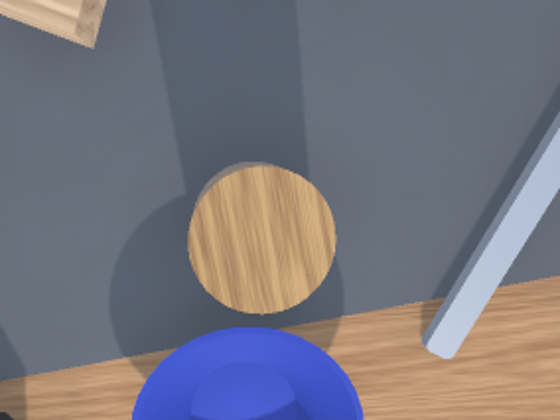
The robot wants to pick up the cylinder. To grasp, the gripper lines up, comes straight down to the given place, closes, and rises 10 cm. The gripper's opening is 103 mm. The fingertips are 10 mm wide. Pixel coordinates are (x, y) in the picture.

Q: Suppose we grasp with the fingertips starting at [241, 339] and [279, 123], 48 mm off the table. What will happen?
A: It's held firmly, and lifts cleanly.
